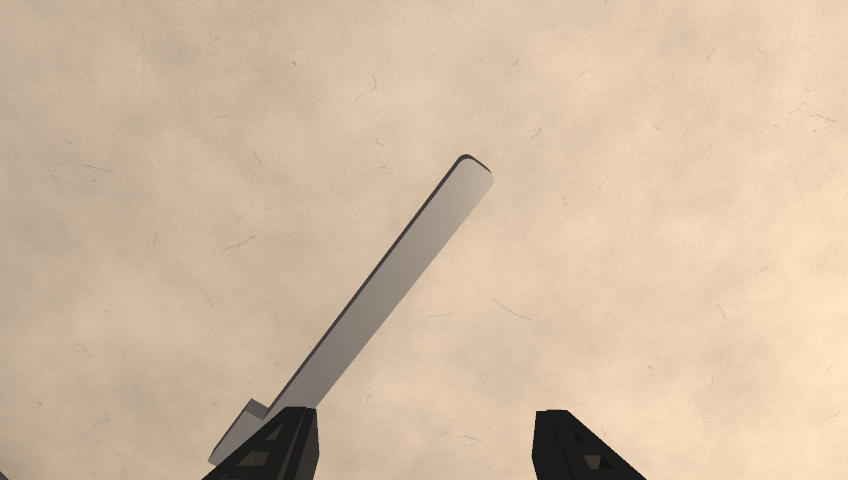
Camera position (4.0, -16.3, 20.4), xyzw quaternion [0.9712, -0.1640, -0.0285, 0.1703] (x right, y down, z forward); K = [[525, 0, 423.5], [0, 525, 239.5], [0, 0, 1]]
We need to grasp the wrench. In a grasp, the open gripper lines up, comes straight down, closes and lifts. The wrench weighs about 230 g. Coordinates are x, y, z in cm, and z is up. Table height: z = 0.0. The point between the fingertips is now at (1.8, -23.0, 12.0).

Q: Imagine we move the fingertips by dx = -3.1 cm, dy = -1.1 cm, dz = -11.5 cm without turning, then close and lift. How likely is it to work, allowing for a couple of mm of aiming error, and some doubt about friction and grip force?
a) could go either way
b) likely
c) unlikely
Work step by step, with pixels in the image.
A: Open fingertips: (312, 281) and (414, 282)
Their height above the table: 0.5 cm
Way in: a finger hits the wrench at (417, 274).
Answer: c

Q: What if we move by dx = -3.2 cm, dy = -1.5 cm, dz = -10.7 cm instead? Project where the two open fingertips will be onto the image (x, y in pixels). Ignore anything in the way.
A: (310, 299) and (414, 300)

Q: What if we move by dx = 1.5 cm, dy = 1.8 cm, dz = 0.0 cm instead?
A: (355, 334) and (586, 337)

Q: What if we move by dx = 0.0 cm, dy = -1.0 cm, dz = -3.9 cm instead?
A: (360, 360) and (514, 362)

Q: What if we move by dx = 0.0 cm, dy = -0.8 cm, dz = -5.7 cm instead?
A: (364, 323) and (503, 325)
